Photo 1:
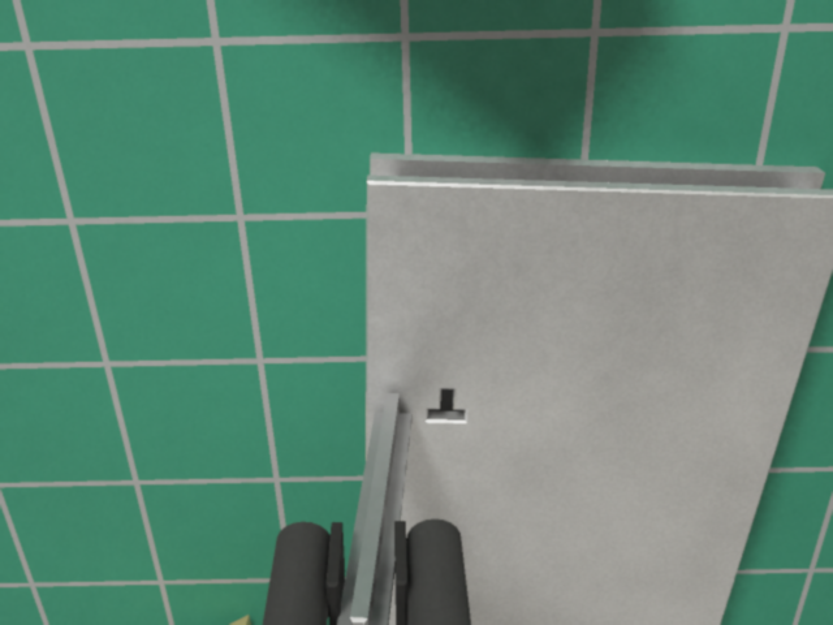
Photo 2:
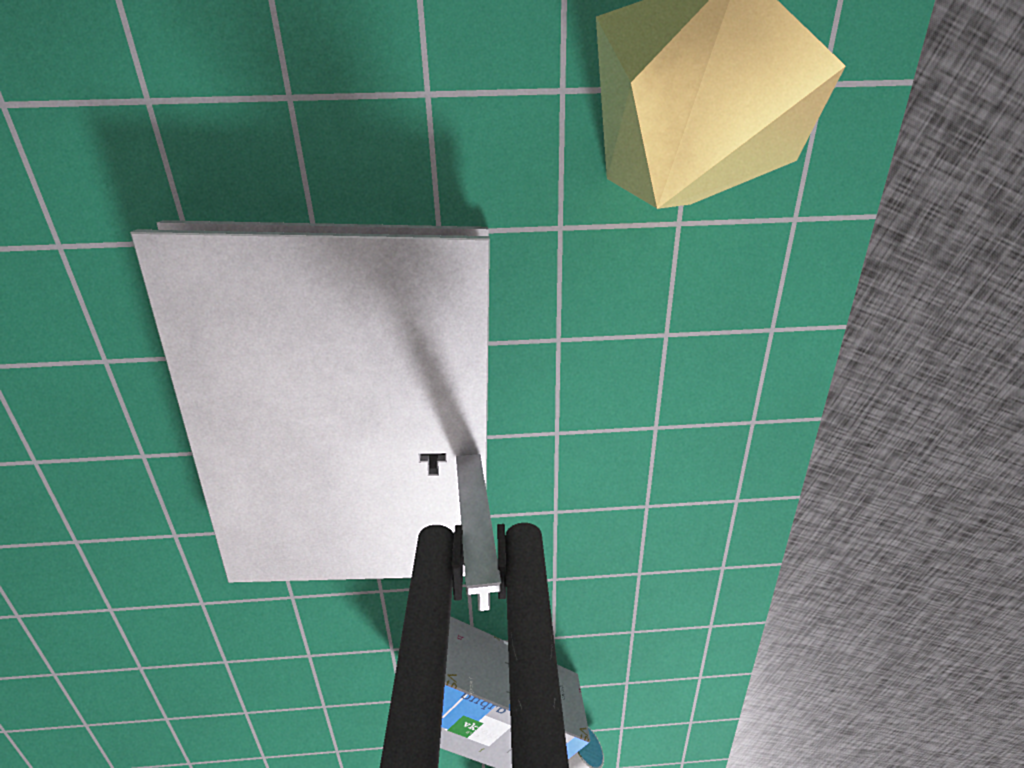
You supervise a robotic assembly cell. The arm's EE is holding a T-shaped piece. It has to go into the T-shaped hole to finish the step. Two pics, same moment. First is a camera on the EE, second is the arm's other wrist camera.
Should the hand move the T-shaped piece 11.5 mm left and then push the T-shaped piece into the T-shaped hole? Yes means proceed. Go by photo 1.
No. That move goes the wrong way. Swing the T-shaped piece's rear end 4° right and 3° to the near side, pivoting on its tip. Move the T-shaped piece 11.5 mm right. Then slide it straight in.
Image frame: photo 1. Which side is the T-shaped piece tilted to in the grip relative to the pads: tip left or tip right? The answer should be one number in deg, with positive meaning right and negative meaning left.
6
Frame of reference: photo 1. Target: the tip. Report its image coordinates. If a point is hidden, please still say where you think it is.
[393, 406]
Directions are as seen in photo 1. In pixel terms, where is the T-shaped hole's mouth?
[447, 405]
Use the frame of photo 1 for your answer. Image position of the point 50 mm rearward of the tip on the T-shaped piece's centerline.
[364, 601]
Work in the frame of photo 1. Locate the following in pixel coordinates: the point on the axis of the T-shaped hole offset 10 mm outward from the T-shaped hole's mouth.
[448, 434]
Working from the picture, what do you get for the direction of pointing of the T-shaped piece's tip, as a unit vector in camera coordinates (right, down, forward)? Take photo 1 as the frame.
[0.07, -0.53, 0.85]
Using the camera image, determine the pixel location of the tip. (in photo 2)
[468, 464]
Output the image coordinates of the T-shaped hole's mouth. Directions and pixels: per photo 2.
[432, 464]
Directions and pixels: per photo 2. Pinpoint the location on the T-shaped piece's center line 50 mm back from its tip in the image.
[481, 578]
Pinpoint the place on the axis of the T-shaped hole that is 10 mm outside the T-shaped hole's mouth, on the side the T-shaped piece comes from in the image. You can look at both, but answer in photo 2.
[430, 483]
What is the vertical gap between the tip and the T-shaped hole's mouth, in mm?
0.6 mm
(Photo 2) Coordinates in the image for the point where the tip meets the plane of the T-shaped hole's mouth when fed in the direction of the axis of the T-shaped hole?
[468, 463]
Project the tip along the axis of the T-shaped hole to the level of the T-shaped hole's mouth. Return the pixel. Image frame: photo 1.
[393, 405]
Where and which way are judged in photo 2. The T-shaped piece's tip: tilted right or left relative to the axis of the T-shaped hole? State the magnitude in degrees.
Left, 4°
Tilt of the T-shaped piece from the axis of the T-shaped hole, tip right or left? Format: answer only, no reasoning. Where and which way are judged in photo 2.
Left
